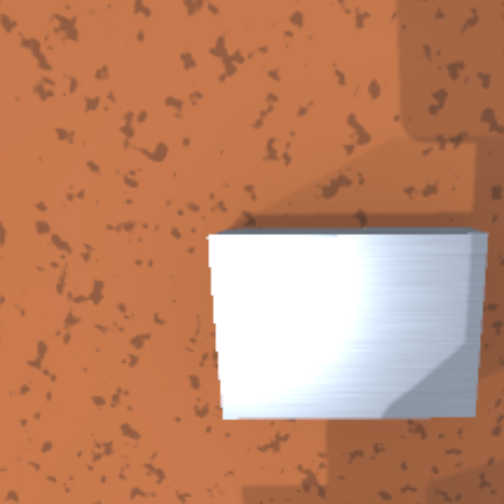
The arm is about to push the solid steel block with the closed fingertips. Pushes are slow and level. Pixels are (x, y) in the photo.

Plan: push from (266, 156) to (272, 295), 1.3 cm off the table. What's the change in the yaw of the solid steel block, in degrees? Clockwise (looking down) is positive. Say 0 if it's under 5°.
-28
